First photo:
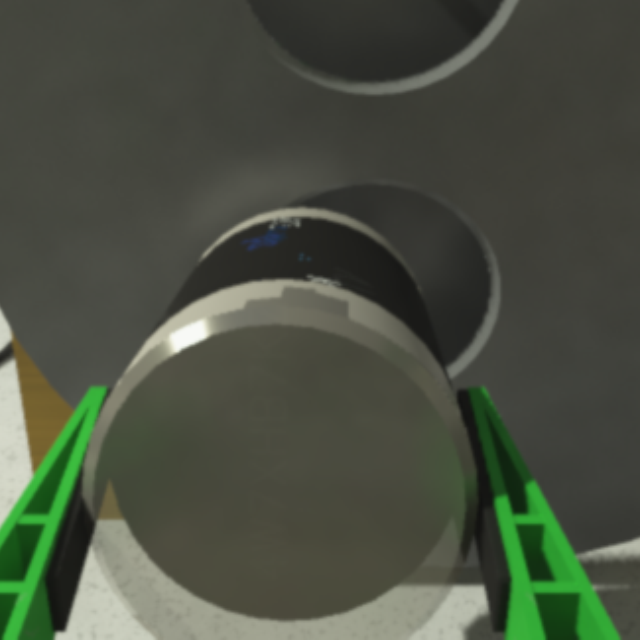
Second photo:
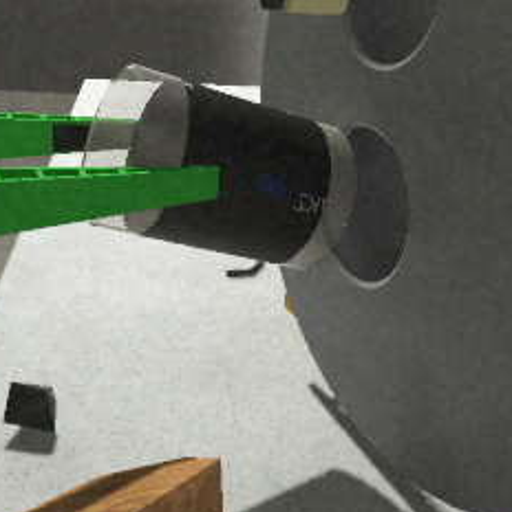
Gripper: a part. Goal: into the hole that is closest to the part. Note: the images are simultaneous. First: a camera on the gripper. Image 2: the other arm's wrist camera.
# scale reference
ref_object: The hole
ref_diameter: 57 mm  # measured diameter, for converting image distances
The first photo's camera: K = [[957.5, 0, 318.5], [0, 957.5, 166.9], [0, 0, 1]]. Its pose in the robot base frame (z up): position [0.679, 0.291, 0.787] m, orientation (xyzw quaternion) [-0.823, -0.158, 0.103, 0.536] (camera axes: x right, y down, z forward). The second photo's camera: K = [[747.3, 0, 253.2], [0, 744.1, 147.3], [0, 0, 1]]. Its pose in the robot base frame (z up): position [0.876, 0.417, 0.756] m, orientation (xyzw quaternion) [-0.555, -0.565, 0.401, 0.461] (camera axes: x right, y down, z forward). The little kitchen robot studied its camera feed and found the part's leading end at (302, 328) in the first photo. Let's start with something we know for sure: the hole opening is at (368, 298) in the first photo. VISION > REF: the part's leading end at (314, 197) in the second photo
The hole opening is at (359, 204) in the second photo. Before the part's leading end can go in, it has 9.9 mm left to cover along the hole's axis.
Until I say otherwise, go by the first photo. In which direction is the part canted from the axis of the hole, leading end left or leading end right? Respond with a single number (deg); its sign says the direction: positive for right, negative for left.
1

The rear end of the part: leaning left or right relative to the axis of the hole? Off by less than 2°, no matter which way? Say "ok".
ok

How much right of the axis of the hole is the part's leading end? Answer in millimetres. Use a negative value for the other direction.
-15.2

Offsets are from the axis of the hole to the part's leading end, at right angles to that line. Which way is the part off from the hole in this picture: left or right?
left

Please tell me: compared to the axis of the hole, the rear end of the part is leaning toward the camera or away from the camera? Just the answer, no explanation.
Toward

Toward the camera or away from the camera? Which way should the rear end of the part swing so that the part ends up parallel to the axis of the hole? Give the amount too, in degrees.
17° away

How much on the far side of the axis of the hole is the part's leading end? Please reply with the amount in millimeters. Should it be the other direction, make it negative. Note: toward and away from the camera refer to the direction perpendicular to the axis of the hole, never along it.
1.2

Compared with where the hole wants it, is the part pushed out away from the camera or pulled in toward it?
Pushed out
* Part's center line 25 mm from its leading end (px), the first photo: (297, 365)
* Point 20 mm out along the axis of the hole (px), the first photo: (373, 347)
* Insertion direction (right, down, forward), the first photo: [0.00, -0.40, 0.92]
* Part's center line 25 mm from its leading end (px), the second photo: (258, 182)
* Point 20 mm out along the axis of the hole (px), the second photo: (310, 208)
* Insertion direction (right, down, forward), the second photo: [0.91, -0.04, 0.41]
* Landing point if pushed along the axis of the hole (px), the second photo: (337, 195)
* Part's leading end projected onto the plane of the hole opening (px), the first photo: (303, 304)

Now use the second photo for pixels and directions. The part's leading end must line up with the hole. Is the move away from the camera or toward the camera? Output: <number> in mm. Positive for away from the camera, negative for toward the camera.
-14.8

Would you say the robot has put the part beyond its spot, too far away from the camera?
Yes
